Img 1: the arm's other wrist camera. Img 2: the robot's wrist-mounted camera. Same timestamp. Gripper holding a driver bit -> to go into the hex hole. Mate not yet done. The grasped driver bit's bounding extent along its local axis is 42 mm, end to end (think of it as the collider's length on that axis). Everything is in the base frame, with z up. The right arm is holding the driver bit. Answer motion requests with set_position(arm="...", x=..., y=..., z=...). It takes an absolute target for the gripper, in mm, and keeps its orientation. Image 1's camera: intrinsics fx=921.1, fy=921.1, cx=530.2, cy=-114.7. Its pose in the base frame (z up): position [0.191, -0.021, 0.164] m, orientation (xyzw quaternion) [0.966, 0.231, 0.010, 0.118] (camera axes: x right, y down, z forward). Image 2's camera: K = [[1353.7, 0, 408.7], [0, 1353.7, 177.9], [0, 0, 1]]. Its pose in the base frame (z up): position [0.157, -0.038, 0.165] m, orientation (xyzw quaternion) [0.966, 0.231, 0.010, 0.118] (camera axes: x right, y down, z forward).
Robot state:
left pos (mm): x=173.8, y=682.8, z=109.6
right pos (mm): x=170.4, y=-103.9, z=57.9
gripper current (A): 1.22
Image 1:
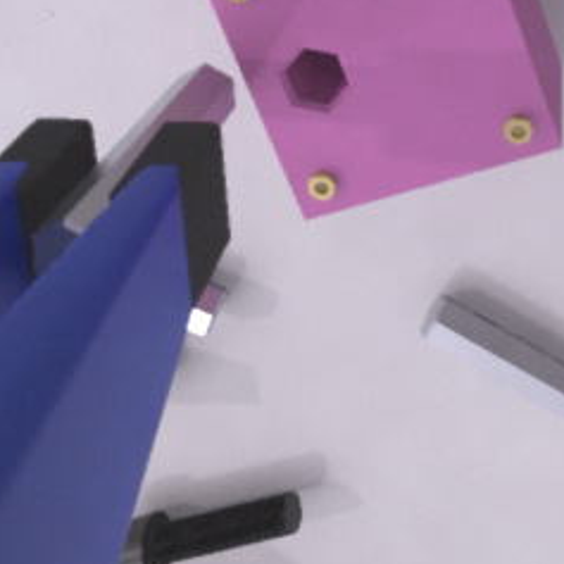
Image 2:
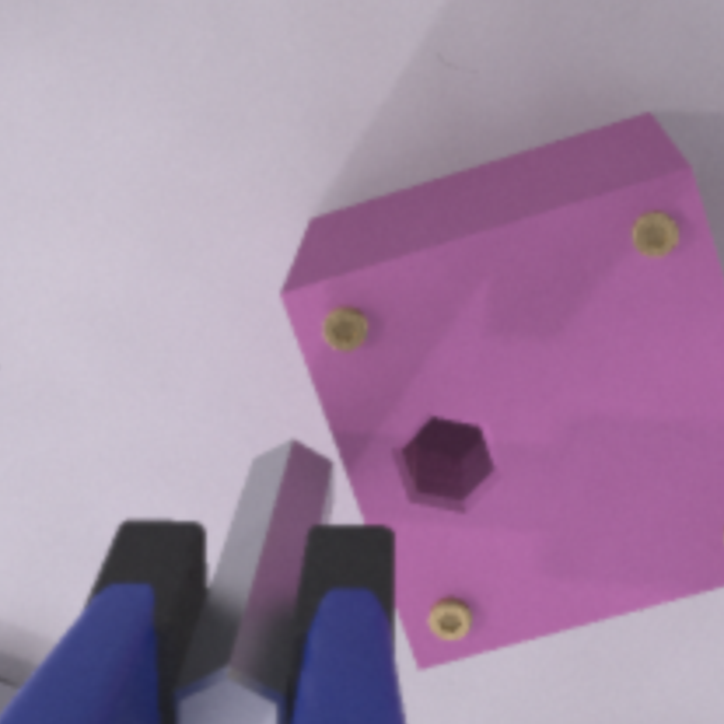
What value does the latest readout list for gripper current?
1.22 A
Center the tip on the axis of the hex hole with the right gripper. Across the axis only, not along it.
set_position(arm="right", x=184.5, y=-95.4, z=57.9)
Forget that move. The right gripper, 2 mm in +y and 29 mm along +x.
set_position(arm="right", x=199.4, y=-101.9, z=57.9)
